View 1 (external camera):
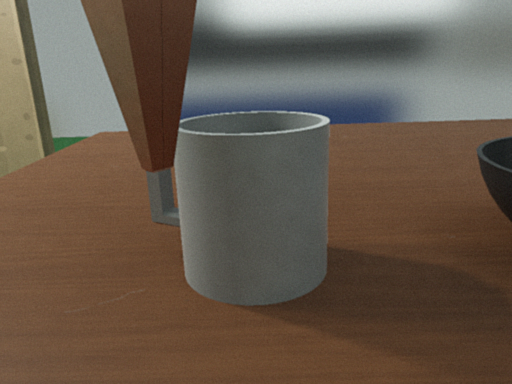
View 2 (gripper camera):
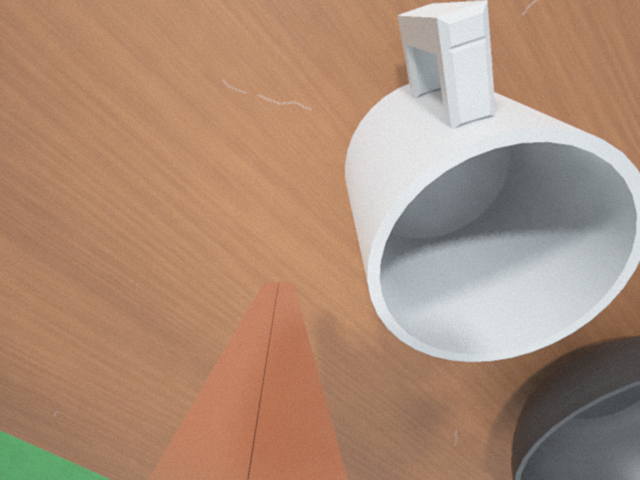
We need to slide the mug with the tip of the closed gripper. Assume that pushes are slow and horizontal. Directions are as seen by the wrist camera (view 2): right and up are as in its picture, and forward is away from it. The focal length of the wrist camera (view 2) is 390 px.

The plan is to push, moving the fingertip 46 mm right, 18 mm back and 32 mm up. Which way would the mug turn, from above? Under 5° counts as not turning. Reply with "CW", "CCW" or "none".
CW
